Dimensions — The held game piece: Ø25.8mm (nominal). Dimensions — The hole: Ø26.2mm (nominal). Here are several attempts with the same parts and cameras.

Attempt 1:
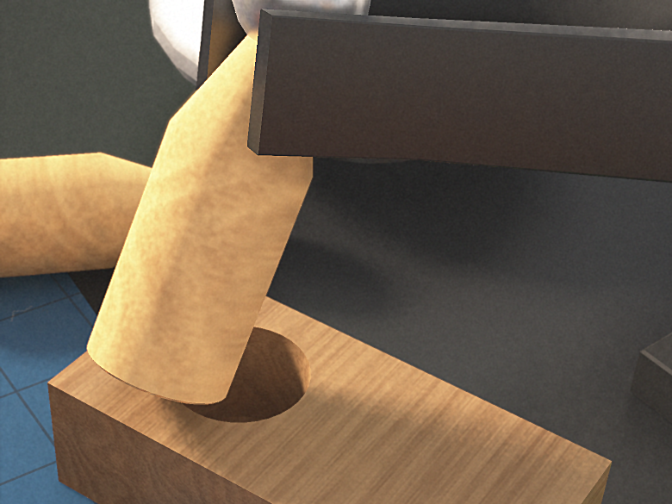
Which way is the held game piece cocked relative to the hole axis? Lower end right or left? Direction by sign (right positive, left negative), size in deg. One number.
-21
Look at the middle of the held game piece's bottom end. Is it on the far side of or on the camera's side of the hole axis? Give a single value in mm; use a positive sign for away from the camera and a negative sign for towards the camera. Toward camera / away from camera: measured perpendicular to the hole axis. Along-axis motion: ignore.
-6.4
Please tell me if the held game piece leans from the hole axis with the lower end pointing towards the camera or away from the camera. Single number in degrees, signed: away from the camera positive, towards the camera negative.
-24
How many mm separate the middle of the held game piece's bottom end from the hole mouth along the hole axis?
6.6 mm

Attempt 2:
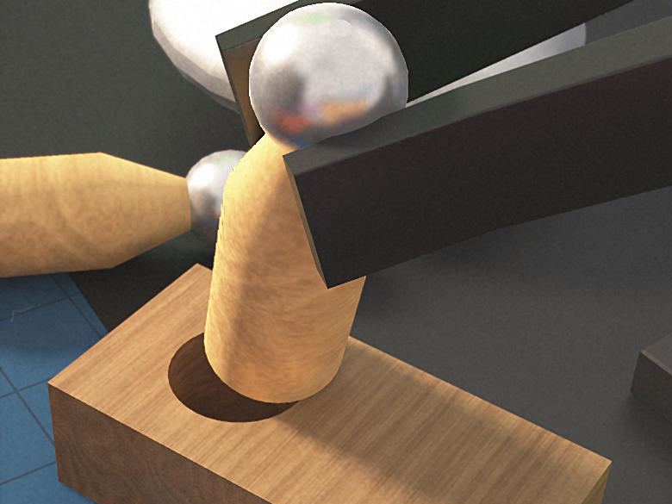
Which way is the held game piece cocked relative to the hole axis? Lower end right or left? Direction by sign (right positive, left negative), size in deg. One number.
-5
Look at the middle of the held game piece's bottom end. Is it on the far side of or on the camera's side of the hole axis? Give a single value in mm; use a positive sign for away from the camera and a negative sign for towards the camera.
+3.9
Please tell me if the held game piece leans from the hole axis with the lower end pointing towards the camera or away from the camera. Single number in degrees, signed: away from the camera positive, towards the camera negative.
+16
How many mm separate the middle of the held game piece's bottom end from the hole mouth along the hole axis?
3.7 mm

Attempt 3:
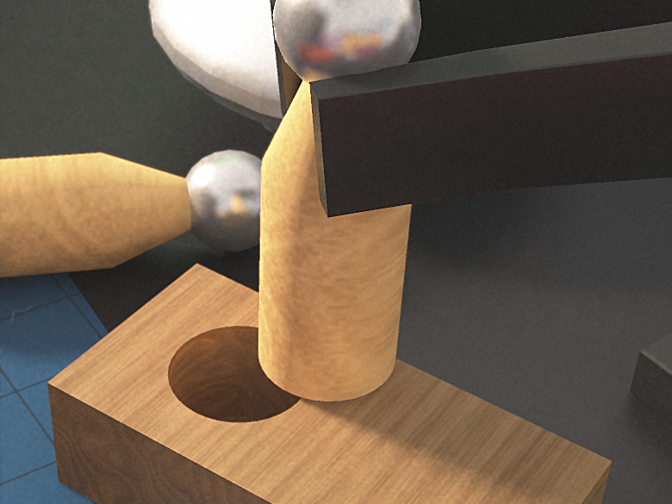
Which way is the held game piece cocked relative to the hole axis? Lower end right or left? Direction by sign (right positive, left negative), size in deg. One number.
0
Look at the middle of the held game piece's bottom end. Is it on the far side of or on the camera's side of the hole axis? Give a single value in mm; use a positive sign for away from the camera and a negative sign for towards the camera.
+5.2
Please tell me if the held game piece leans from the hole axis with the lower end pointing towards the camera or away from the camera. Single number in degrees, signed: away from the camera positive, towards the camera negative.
0
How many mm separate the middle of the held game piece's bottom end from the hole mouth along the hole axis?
0.2 mm

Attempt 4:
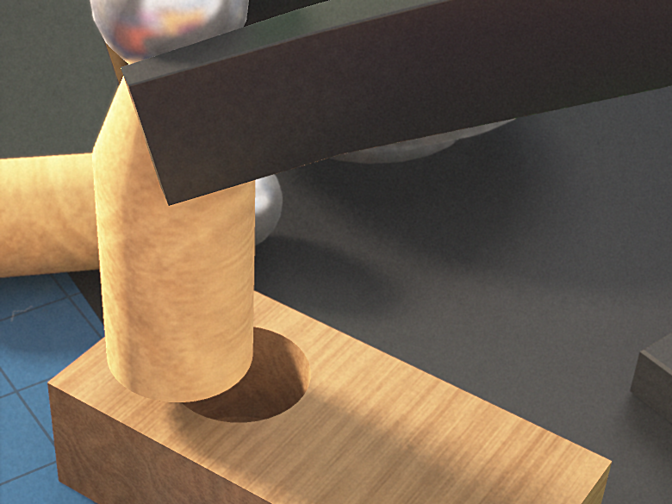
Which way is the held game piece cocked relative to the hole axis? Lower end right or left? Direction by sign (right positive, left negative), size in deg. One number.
0
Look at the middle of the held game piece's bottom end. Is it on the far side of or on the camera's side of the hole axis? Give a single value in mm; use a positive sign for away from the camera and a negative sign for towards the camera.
-2.6
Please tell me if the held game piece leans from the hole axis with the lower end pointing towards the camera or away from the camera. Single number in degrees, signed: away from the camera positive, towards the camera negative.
0
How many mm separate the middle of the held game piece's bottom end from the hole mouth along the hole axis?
7.1 mm

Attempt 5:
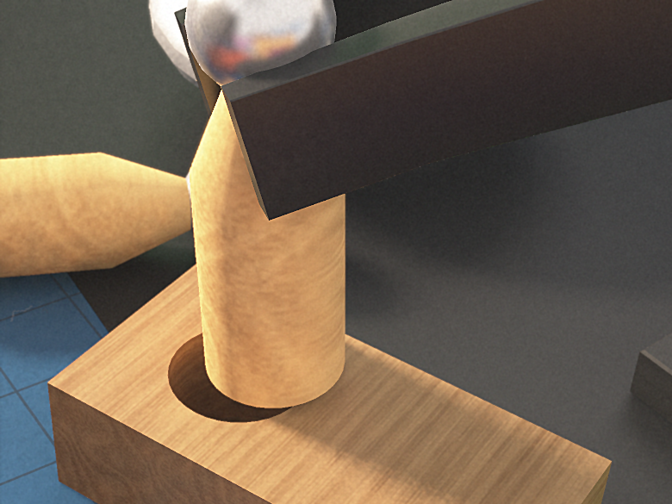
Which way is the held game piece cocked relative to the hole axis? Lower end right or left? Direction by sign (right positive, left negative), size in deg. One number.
+3
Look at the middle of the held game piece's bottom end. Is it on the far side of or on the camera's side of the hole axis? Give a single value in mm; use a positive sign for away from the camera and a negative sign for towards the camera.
+2.3
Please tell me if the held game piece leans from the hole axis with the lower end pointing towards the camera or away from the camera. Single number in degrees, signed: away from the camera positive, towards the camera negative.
0
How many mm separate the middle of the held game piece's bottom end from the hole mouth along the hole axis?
0.8 mm

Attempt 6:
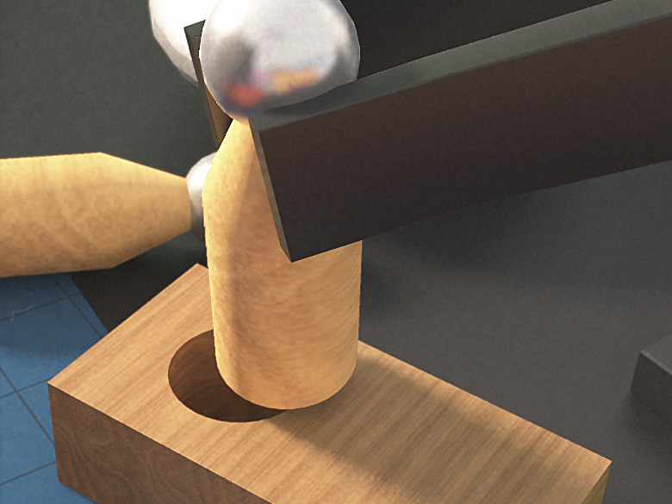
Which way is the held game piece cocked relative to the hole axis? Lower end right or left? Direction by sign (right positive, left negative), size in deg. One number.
+2
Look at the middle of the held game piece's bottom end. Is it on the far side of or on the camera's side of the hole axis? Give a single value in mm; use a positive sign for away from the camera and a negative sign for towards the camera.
+0.3
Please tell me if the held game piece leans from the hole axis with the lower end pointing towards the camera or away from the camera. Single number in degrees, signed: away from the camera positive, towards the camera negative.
+10
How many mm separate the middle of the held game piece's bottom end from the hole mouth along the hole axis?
4.7 mm
